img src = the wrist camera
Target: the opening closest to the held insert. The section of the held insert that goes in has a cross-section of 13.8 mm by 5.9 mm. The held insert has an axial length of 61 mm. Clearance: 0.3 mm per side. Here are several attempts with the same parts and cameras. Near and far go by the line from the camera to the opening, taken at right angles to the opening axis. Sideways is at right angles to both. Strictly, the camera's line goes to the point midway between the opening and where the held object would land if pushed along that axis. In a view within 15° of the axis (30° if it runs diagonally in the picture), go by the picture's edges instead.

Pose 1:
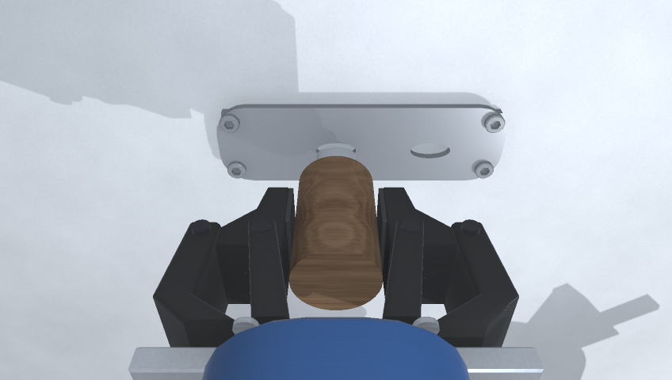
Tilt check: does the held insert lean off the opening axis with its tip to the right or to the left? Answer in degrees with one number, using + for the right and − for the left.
0
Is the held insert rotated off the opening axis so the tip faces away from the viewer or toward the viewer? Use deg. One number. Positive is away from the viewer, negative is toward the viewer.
0

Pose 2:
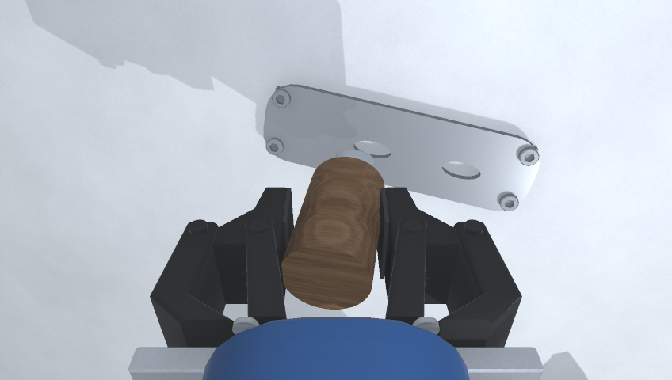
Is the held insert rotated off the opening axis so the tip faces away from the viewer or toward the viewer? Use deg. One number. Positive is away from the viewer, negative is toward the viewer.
-8

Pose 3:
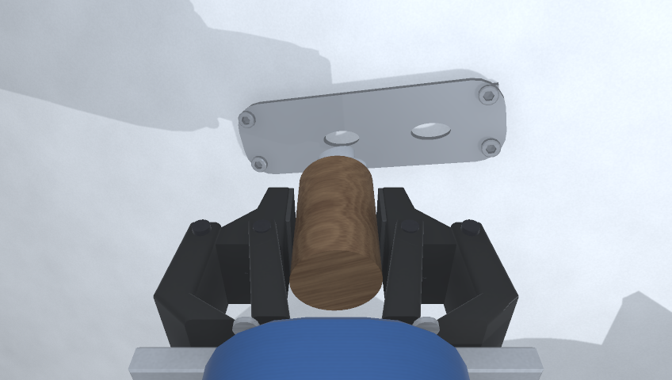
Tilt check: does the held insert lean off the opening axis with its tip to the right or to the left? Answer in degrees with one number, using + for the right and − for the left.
-16
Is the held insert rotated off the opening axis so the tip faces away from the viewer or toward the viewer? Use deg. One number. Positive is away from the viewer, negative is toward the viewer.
-1

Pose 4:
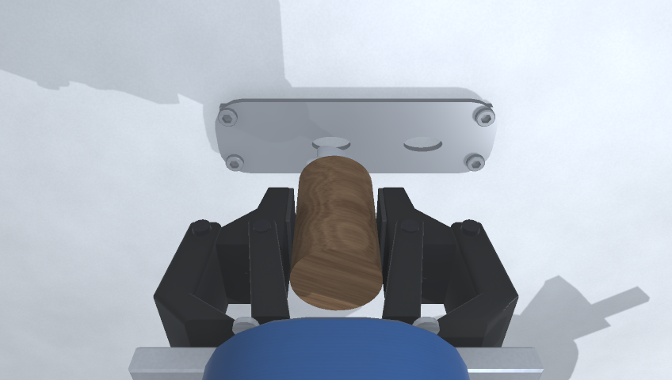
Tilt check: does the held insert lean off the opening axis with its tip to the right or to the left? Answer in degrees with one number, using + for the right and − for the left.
0
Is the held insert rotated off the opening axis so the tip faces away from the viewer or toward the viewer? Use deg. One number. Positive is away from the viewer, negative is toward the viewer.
0

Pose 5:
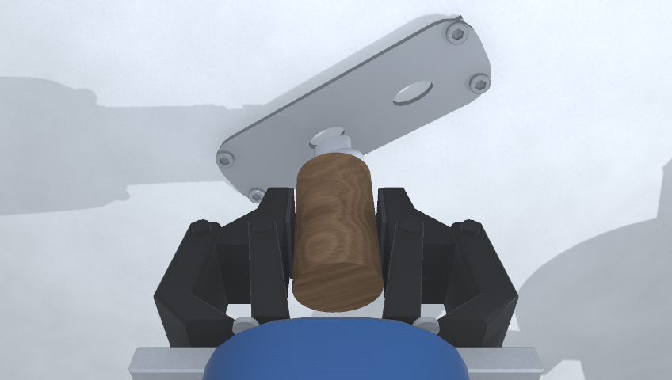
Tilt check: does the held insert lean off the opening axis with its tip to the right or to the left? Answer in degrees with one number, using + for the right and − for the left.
-2
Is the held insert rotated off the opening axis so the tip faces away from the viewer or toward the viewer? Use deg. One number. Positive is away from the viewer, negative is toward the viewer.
-7

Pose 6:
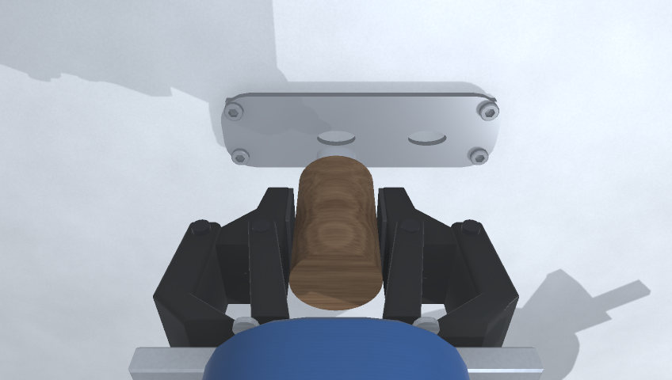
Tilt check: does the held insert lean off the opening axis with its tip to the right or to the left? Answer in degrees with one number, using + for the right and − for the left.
0
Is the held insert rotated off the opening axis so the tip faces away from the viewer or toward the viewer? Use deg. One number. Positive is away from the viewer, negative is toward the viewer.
0

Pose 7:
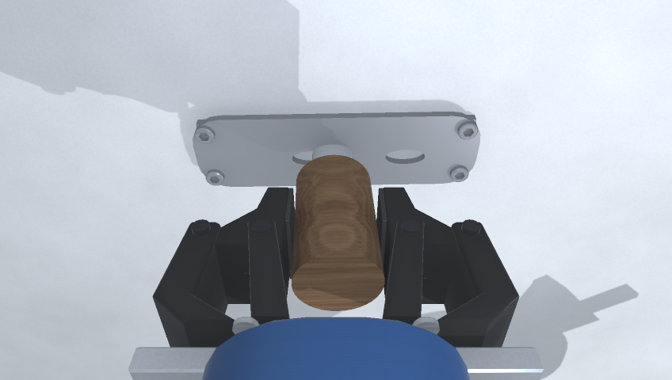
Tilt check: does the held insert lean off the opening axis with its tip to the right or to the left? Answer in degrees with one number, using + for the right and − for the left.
-2
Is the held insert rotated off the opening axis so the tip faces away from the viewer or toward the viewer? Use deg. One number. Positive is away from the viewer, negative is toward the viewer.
2

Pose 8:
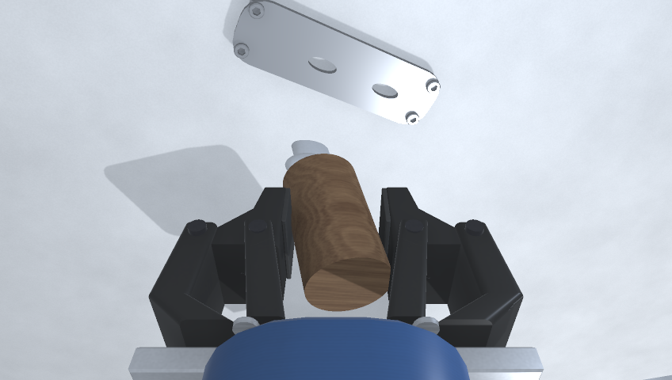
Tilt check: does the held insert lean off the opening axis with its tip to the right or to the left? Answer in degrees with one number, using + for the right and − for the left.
-7
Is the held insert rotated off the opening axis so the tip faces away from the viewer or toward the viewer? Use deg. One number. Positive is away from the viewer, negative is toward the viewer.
-4
